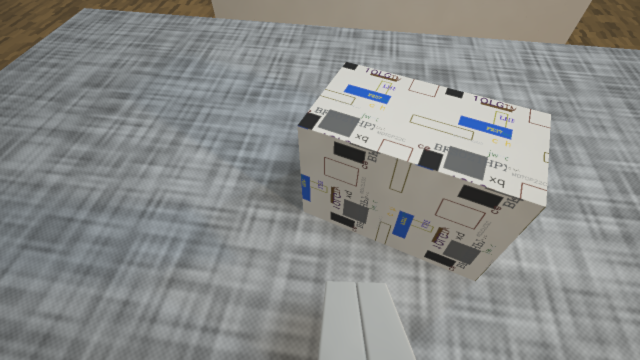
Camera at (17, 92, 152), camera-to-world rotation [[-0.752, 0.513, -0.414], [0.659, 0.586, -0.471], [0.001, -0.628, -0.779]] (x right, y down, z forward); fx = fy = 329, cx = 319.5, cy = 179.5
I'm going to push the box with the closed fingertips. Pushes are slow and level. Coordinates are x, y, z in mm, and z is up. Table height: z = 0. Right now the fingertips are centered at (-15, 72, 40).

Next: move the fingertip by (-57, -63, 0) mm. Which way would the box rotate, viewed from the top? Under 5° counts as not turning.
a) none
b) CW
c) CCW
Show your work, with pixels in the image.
The push goes from (354, 305) to (345, 131).
In the image, it goes mostly up.
The center of mass is at (409, 169). Projected to the push's height, it's at (413, 157).
The push's line passes left of the center of mass.
Pushing up, left of the center of mass, turns it clockwise.
Answer: b
